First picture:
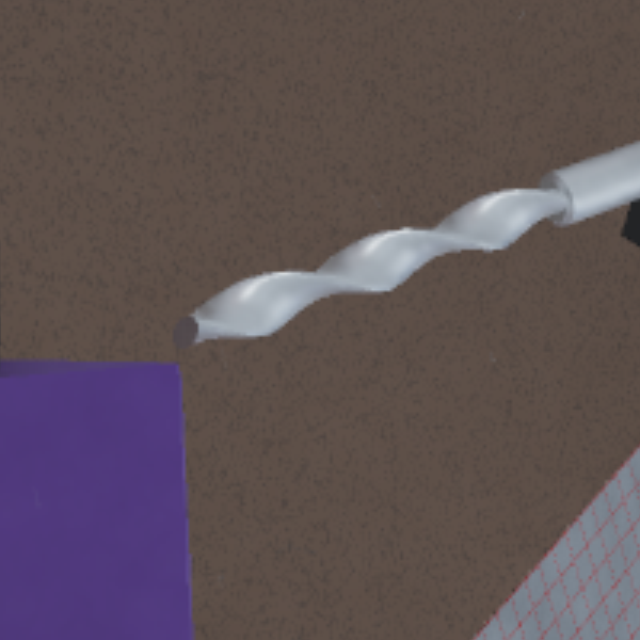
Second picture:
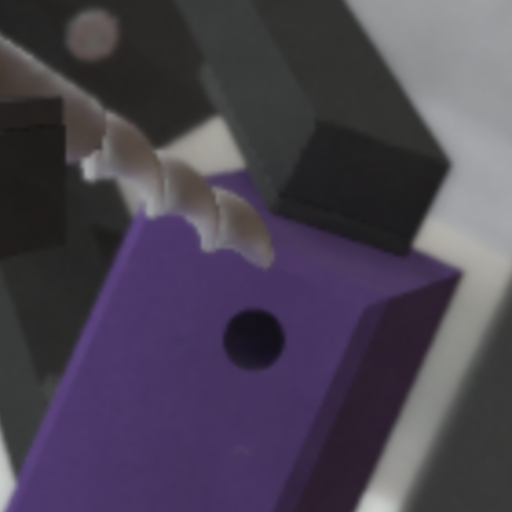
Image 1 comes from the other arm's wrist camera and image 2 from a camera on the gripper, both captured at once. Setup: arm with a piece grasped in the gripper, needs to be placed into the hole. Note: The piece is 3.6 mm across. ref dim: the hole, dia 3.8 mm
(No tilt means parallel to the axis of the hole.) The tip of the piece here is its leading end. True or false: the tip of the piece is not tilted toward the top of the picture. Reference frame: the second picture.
True

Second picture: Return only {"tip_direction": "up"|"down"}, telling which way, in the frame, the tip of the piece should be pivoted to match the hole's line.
{"tip_direction": "up"}

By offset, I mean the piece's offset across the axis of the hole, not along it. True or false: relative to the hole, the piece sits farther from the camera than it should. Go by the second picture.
False

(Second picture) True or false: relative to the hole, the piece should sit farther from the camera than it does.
True
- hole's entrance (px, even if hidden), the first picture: (82, 457)
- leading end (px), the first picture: (185, 332)
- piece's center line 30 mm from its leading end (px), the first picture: (581, 190)
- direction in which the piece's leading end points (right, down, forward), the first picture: [-0.69, 0.31, -0.66]
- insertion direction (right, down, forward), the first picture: [-0.61, 0.06, -0.79]
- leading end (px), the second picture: (252, 243)
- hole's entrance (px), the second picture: (253, 339)
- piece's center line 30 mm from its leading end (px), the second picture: (56, 117)
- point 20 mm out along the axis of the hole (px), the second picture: (136, 380)
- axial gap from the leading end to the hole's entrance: 7.1 mm
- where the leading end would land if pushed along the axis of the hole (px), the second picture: (290, 234)
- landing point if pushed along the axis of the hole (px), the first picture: (84, 340)

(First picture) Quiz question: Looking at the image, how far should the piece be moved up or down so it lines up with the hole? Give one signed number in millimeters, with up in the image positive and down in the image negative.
-6.5 mm

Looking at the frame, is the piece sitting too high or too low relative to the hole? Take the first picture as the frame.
Too high
